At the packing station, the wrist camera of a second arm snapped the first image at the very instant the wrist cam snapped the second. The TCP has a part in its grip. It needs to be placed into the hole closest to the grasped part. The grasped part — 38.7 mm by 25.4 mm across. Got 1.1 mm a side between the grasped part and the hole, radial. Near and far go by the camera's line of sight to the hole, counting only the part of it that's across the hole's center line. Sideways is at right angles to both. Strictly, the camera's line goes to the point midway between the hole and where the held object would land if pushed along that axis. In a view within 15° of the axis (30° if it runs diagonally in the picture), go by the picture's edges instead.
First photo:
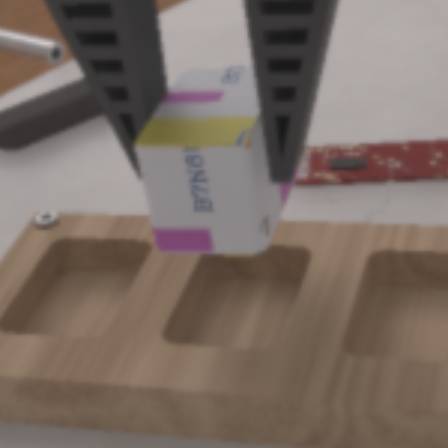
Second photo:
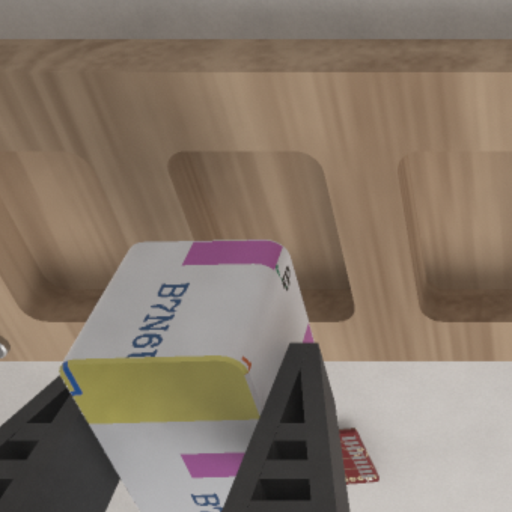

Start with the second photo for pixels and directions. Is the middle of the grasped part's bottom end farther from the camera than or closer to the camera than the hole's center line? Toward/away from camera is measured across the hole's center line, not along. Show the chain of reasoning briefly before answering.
The second photo: leading end at (237, 327), hole at (267, 243)
The first photo: leading end at (230, 208), hole at (239, 292)
Let g be the gap along the axis, d the offset away from the second photo's camera, and s the offset to the right in the second photo
s ≈ 1.0 mm
In the second photo it looks 15.4 mm out along the axis: 0.67 g + 0.74 d = 15.4
In the first photo it looks 0.7 mm across the axis (right is positive): 0.76 d - 0.65 s = 0.7
Solving: g = 21.0 mm, d = 1.8 mm
So: farther
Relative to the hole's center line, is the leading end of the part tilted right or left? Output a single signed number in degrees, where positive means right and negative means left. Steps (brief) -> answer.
Leading end at (237, 327)
20 mm back along its center line: (202, 416)
If it were straight, that would be at (197, 417)
The difference has a component of 4.1 px right
At about 6.87 px/mm, that's 4.1 / 6.87 = 0.6 mm
Its rear end leans asin(0.6 / 20) = 2° that way, so its leading end points left
So: -2
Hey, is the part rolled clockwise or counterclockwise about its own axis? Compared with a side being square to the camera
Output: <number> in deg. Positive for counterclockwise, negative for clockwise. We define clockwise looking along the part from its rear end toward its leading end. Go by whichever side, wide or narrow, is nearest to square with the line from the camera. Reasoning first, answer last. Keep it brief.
Across its leading end, its midline runs from (165, 329) to (308, 325)
Square to the camera, that would run from (163, 304) to (306, 349)
So it's rolled about 29° counterclockwise
So: 29
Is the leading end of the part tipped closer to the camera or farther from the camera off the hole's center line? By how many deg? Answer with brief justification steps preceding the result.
Leading end at (237, 327)
20 mm back along its center line: (202, 416)
If it were straight, that would be at (197, 417)
The difference has a component of 1.6 px closer to the camera
At about 3.99 px/mm, that's 1.6 / 3.99 = 0.4 mm
Its rear end leans asin(0.4 / 20) = 1° that way, so its leading end points farther from the camera
So: farther, 1°
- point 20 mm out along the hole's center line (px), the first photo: (228, 217)
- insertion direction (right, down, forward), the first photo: [0.14, 0.94, 0.31]
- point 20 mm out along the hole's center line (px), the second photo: (235, 315)
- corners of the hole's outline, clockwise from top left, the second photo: (160, 151), (319, 151), (358, 322), (224, 322)
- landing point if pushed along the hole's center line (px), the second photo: (270, 252)
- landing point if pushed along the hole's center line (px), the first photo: (242, 287)
